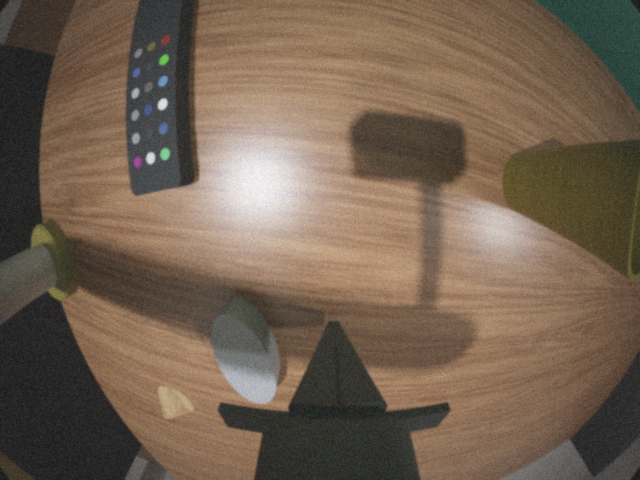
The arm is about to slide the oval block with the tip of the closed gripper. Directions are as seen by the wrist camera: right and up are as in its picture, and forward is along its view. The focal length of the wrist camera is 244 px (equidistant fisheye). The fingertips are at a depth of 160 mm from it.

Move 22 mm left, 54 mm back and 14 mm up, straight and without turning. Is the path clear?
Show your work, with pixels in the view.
Path of the gripper's tip: (333, 326) to (291, 337)
Height above the table: 9 mm to 56 mm
Nothing is in the way.
Answer: Yes.

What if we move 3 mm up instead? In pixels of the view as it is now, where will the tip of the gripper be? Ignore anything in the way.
(333, 322)
